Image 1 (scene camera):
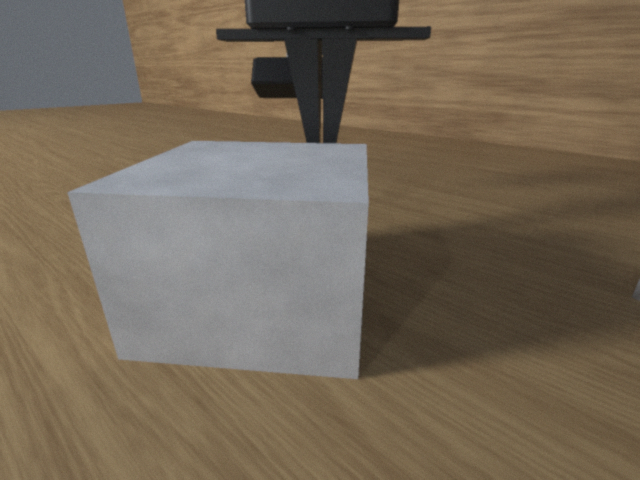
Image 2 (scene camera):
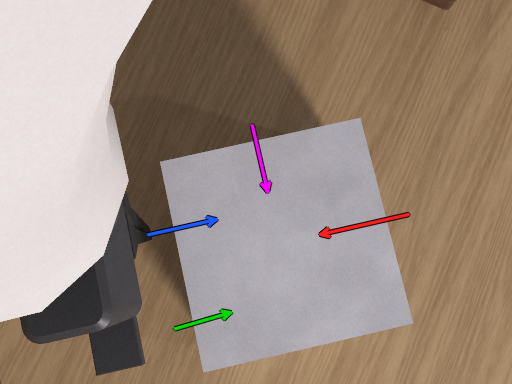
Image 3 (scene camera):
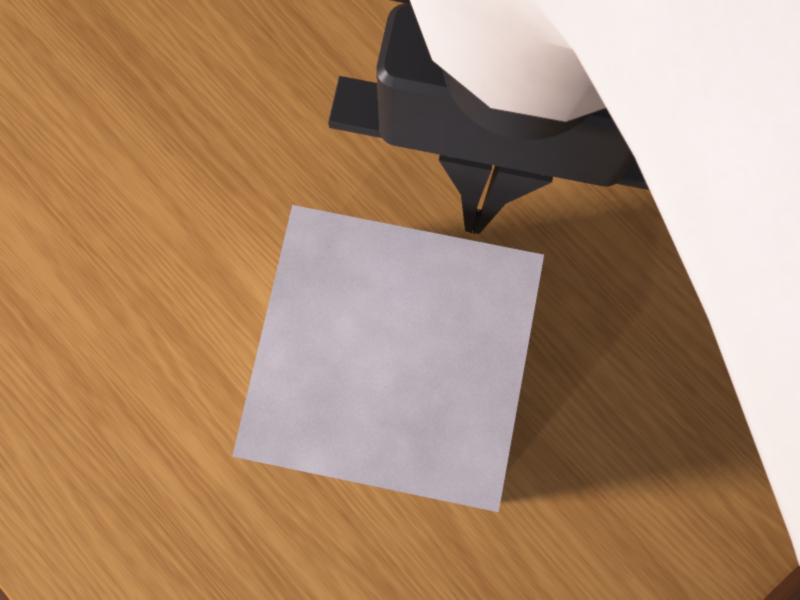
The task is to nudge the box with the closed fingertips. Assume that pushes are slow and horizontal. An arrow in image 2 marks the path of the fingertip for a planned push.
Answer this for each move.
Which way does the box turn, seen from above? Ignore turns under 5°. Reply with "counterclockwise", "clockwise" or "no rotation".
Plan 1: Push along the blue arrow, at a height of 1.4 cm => clockwise
